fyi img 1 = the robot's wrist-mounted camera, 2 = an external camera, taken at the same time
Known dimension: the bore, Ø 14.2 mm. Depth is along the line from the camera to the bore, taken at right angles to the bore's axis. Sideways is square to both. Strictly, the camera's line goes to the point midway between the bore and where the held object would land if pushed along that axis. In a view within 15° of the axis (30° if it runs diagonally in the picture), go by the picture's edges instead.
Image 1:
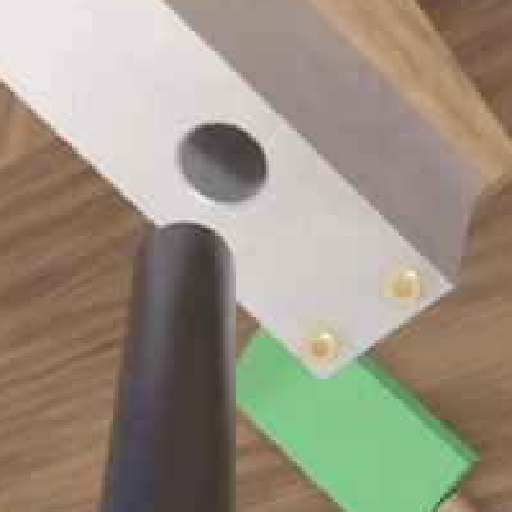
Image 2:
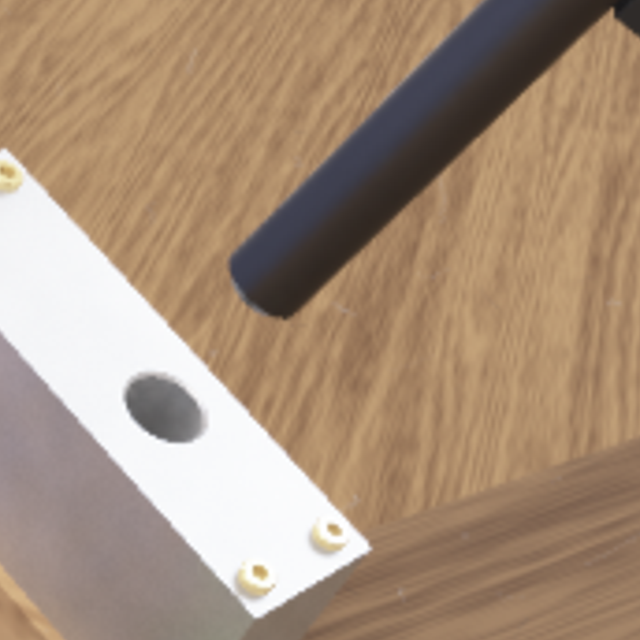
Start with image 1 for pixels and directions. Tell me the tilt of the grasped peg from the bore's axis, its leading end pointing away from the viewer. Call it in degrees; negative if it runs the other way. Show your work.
Leading end at (185, 261)
50 mm back along its center line: (170, 464)
If it were straight, that would be at (57, 494)
The difference has a component of 68.2 px toward the viewer
At about 6.65 px/mm, that's 68.2 / 6.65 = 10.3 mm
Its tail end leans asin(10.3 / 50) = 12° that way, so its leading end points away from the viewer
So: 12

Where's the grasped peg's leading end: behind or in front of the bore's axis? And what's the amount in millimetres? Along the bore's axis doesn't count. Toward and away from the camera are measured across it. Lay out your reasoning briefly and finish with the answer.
Image 1: leading end at (185, 261), bore at (222, 166)
Image 2: leading end at (255, 292), bore at (166, 407)
Let g be the gap along the axis, d the offset away from image 1's camera, and s the offset to the right in image 1
s ≈ 2.1 mm
In image 1 it looks 14.0 mm out along the axis: 0.52 g + 0.85 d - 0.01 s = 14.0
In image 2 it looks 22.7 mm out along the axis: 0.74 g - 0.67 d - 0.06 s = 22.7
Solving: g = 29.5 mm, d = -1.5 mm
So: In front, 1.5 mm

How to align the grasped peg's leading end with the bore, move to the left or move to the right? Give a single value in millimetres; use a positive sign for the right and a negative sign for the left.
-2.1
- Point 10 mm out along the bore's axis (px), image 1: (204, 196)
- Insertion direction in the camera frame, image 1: [0.26, -0.51, 0.82]
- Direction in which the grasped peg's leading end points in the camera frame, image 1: [0.01, -0.43, 0.90]
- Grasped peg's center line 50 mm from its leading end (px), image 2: (470, 79)
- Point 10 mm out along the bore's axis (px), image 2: (190, 368)
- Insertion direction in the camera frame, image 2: [-0.41, 0.60, 0.69]
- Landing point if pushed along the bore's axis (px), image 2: (180, 409)
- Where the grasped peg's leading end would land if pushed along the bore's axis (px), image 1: (238, 164)

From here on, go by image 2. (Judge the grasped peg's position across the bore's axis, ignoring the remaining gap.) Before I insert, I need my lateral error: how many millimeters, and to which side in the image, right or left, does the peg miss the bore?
2.2 mm, right
